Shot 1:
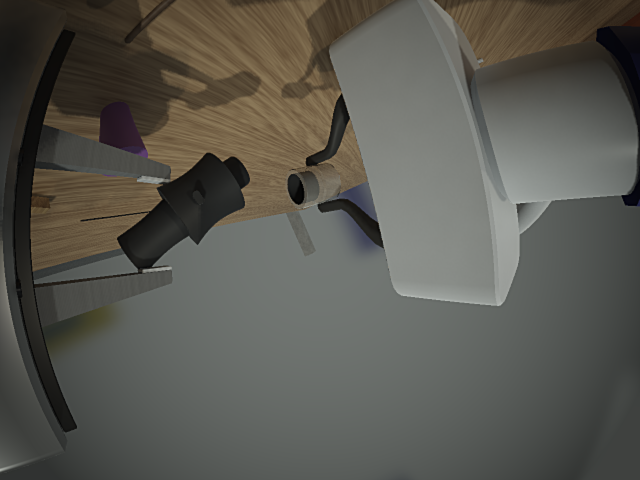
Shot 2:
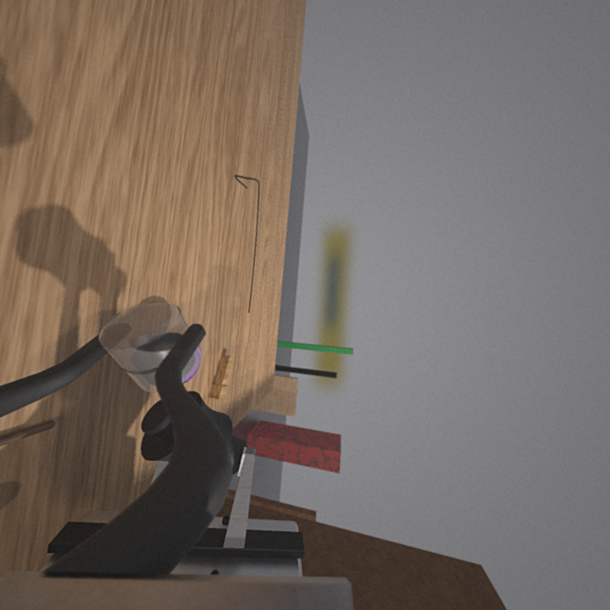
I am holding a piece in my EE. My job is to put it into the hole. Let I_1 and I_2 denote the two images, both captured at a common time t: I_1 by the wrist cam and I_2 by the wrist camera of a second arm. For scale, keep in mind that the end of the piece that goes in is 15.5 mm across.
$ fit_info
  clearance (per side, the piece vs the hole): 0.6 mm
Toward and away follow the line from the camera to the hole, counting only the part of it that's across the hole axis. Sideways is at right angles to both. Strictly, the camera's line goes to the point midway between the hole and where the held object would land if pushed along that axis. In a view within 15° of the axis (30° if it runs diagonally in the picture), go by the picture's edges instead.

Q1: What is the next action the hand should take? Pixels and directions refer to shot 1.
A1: Swing the piece's back end 20° up in the image, pivoting on its tip. Shift the piece 15.7 mm down in the image and 2.9 mm away from the camera. Then slide it straight in.
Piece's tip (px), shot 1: [239, 170]
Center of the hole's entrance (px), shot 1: [295, 189]
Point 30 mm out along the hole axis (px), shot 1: [242, 203]
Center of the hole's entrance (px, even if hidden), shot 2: [171, 365]
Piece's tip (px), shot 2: [157, 413]
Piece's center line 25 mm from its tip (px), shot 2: [194, 434]
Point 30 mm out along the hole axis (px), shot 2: [196, 404]
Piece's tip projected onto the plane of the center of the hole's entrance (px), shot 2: [122, 376]
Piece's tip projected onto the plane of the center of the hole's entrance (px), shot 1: [291, 159]
